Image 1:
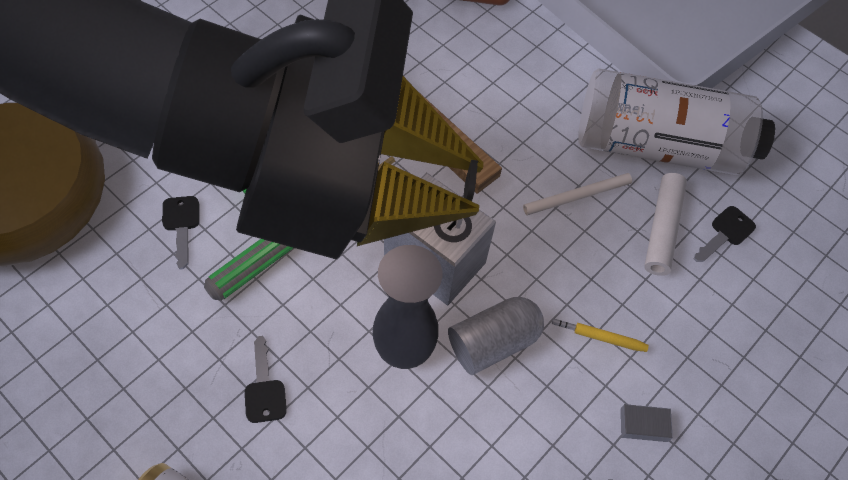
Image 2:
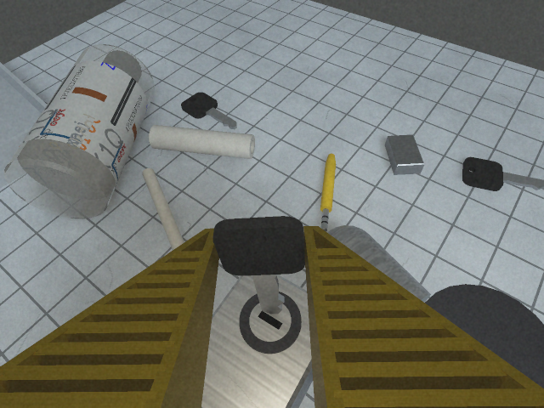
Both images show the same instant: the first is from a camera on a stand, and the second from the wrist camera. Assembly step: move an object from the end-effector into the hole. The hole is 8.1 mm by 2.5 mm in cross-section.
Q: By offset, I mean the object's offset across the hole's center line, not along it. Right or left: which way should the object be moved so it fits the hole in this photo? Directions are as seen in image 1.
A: left

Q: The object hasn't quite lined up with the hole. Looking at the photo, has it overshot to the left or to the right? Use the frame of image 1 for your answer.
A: It has overshot to the right.

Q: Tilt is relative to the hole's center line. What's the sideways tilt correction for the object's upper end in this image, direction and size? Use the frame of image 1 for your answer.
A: Left, 3.9°

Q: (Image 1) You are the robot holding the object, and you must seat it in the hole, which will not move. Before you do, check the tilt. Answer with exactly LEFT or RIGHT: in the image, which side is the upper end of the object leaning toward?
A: RIGHT

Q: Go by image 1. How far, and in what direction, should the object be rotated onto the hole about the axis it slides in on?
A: 32.4 degrees clockwise

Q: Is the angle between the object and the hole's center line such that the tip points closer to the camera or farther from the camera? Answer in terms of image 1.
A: closer

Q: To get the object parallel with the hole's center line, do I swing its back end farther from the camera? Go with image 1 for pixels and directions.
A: no

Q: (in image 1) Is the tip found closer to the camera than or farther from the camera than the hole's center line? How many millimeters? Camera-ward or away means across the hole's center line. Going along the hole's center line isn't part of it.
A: 1 mm closer

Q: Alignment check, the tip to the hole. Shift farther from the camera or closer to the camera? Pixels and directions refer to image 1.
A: farther
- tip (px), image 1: (457,226)
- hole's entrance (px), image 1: (453,224)
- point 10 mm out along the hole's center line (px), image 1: (454,215)
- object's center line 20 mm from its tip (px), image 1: (463,205)
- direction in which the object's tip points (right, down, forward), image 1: [-0.12, 0.52, 0.85]
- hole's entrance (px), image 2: (270,320)
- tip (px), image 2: (274,310)
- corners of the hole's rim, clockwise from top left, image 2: (261,310), (282,323), (278,329), (257,316)
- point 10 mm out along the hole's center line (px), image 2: (268,309)
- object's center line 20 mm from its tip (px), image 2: (268,282)
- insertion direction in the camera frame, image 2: [0.04, 0.59, 0.81]
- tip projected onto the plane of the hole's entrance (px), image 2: (274,312)
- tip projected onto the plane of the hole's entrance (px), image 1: (457,227)

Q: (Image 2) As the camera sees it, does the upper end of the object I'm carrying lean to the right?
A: No

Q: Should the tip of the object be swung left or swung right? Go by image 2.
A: It should be swung left.
